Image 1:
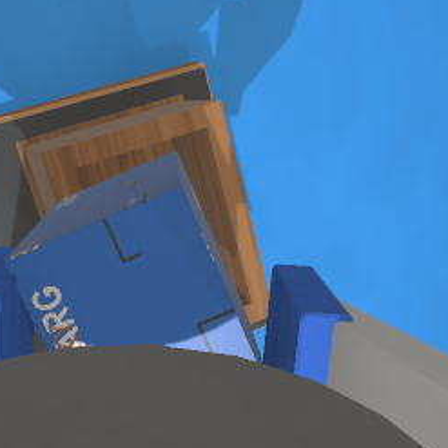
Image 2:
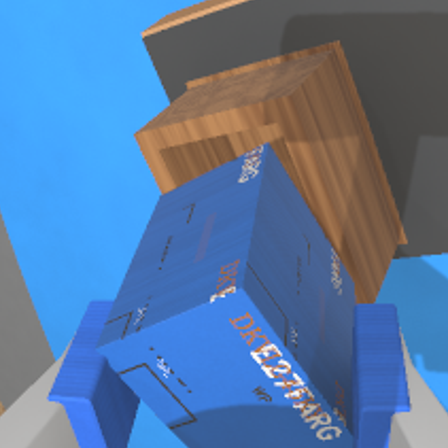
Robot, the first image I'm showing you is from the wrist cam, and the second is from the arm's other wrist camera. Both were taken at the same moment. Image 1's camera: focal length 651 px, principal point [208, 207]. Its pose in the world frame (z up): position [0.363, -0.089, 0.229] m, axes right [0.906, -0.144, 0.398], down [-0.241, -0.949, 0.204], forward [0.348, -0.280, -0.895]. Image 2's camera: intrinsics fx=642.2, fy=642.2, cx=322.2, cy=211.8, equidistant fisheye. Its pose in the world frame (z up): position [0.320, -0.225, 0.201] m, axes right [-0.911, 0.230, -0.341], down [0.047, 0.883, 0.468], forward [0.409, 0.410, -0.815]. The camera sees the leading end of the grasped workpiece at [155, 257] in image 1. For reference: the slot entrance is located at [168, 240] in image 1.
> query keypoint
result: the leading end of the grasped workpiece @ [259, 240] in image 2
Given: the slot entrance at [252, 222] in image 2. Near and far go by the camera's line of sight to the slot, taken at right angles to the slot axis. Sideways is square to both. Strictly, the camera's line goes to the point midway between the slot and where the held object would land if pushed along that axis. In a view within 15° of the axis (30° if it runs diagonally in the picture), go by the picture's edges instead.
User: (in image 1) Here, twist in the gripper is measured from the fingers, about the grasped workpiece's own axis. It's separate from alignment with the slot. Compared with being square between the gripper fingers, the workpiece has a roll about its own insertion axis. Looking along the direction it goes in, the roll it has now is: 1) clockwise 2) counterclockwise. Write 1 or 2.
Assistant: 2
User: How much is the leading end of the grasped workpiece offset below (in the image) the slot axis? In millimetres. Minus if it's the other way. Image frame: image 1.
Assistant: 6
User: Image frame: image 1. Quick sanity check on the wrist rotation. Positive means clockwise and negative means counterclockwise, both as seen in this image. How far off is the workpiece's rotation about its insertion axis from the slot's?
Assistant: -8°
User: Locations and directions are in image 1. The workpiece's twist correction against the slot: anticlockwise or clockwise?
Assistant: The twist correction is clockwise.
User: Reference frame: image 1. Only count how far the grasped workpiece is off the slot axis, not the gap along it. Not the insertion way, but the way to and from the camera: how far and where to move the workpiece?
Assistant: 5 mm farther from the camera
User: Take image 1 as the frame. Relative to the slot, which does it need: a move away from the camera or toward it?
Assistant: away
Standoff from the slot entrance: 11 mm
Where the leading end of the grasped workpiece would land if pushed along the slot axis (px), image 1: [143, 249]
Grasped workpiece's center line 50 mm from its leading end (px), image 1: [150, 323]
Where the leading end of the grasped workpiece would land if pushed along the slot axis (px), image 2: [274, 219]
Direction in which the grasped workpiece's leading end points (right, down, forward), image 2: [0.00, -0.50, 0.87]
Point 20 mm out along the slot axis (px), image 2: [222, 262]
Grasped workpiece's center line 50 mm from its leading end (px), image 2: [240, 367]
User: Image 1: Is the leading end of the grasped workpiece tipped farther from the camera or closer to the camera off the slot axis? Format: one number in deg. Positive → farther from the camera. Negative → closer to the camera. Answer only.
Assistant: 14
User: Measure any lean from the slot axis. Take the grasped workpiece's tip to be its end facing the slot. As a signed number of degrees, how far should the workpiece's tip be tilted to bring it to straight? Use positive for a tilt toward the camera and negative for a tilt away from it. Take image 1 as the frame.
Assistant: +14°
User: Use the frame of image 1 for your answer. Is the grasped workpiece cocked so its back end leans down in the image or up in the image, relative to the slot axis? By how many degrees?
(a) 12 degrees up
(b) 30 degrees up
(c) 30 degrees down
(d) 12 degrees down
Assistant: d
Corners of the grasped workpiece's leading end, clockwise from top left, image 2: [160, 195], [268, 141], [354, 282], [253, 323]
